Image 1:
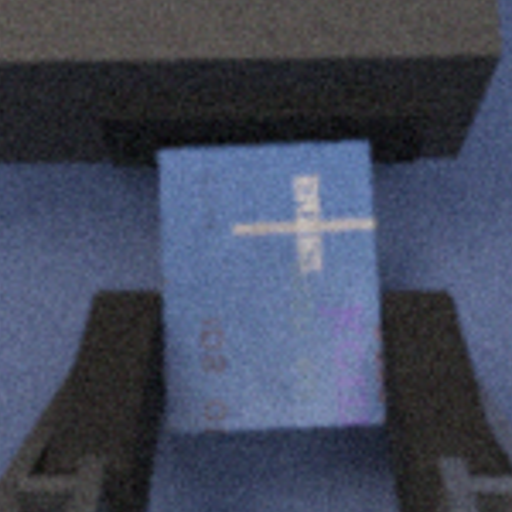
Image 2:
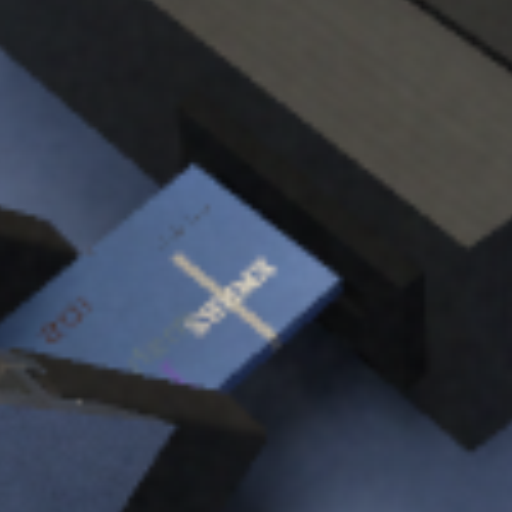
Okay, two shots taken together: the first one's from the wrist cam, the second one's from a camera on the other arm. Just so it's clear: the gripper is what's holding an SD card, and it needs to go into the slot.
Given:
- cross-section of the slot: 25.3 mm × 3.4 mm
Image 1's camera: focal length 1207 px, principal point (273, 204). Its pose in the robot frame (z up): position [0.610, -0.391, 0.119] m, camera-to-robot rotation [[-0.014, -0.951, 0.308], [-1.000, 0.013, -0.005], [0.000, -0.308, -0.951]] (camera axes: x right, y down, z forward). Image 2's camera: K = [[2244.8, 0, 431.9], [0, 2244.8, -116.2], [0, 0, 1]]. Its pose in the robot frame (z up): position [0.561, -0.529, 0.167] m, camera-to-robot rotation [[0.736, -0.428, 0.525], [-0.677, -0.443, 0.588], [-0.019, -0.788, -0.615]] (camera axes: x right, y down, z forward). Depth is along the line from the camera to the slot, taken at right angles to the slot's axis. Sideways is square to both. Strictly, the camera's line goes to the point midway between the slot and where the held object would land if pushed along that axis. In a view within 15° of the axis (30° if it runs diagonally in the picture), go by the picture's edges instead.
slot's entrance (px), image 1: (264, 142)
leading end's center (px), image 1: (263, 147)
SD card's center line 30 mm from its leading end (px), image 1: (275, 410)
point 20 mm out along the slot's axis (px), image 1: (266, 305)
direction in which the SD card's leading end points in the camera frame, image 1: [-0.05, -0.99, 0.16]
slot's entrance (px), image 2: (287, 243)
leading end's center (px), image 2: (267, 225)
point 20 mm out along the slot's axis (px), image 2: (140, 341)
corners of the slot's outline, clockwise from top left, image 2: (214, 172), (362, 296), (363, 318), (216, 194)
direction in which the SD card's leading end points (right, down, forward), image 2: [0.70, -0.56, 0.44]
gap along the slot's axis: 0.0024 m
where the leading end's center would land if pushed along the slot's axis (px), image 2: (284, 214)
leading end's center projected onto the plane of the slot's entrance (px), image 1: (263, 128)
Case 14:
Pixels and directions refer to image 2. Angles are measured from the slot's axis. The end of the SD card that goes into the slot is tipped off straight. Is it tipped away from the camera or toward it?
toward
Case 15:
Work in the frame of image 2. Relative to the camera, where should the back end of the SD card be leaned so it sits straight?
Toward the camera
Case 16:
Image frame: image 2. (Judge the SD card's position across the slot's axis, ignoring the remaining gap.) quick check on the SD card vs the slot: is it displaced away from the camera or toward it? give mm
toward the camera, 3.6 mm
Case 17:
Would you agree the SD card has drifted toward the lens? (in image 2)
Yes
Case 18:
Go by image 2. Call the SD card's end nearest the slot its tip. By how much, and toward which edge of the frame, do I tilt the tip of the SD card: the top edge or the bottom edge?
6.9° toward the bottom edge
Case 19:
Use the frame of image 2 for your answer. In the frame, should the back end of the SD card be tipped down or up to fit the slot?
up
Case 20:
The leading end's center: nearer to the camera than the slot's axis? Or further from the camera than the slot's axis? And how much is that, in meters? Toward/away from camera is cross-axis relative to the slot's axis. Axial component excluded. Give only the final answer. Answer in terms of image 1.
nearer, 0.0046 m
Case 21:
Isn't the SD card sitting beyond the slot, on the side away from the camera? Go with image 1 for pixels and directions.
No
